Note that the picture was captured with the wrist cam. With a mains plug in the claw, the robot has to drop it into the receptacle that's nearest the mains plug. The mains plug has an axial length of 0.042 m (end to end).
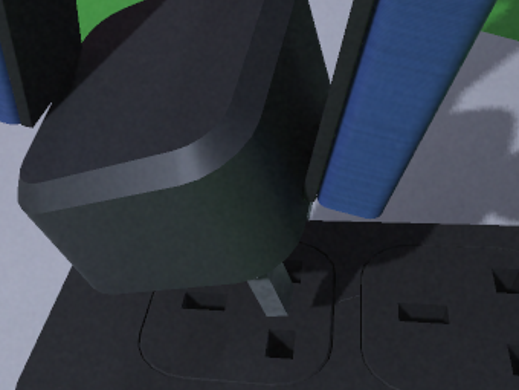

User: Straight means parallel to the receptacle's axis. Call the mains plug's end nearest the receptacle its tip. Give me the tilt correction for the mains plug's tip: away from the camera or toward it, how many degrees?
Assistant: Toward the camera, 8°
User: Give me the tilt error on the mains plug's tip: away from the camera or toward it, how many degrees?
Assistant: Away from the camera, 8°
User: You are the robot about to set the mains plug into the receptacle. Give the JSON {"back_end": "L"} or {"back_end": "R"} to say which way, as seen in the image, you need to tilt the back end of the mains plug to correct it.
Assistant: {"back_end": "R"}
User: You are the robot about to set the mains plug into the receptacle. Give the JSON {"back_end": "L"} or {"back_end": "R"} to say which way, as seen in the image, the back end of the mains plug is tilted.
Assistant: {"back_end": "L"}
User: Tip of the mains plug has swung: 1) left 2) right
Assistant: 2
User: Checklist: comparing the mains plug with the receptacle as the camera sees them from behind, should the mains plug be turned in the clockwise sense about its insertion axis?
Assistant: No
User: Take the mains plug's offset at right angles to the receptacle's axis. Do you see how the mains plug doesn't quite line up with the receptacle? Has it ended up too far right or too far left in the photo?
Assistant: It's ended up too far right.
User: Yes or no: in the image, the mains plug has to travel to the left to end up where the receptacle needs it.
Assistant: Yes
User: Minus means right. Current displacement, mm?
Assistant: -2 mm
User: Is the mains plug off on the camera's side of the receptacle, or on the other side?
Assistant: the other side
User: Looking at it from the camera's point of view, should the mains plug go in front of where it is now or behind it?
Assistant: front
